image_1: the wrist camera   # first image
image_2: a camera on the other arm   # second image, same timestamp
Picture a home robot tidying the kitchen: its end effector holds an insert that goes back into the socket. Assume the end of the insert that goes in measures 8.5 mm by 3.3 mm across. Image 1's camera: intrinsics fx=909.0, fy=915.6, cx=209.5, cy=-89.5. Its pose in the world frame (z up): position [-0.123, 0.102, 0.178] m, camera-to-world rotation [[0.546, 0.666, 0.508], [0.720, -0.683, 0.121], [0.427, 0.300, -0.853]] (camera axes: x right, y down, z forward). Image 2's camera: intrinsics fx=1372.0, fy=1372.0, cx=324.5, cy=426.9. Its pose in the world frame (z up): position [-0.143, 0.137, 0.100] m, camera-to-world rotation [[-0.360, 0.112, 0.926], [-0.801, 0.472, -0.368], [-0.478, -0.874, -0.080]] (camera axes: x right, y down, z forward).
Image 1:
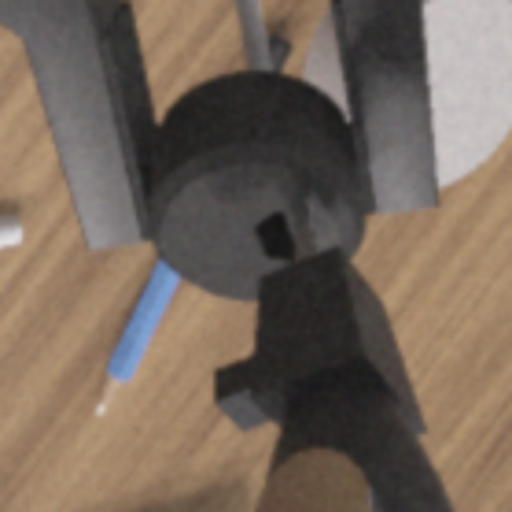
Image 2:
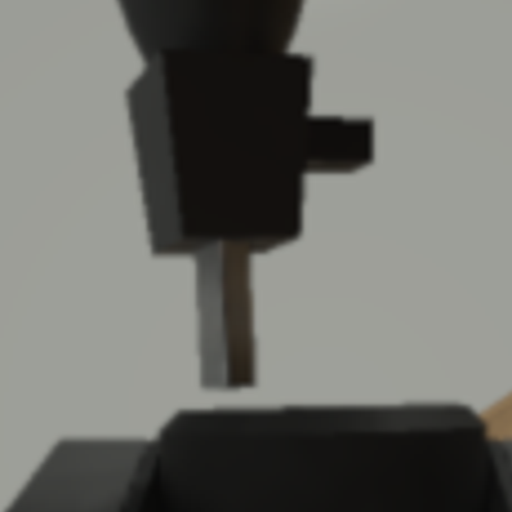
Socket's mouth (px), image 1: (275, 239)
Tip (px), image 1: (311, 209)
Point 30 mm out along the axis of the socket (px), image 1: (290, 474)
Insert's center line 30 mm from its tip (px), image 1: (345, 450)
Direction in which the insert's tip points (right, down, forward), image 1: [-0.01, -0.49, 0.87]
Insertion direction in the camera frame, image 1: [0.01, -0.48, 0.88]
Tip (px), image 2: (230, 388)
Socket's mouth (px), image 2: (297, 407)
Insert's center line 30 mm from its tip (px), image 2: (213, 32)
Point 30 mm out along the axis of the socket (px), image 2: (290, 69)
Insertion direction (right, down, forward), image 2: [0.02, 1.00, 0.03]
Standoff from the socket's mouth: 2 mm
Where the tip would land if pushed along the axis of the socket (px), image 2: (231, 410)
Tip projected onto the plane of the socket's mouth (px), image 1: (309, 197)
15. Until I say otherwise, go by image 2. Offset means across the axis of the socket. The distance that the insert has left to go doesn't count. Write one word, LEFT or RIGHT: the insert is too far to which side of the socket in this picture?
LEFT
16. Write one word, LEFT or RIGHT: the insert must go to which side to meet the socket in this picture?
RIGHT
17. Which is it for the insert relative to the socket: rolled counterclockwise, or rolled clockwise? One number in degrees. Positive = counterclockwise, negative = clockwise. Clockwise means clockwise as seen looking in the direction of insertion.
15
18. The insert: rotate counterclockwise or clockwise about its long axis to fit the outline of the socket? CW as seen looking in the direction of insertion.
Clockwise
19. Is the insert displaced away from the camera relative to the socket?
No
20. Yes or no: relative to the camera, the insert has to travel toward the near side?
No
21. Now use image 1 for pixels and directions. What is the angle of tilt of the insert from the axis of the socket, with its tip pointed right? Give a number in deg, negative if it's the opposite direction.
-2
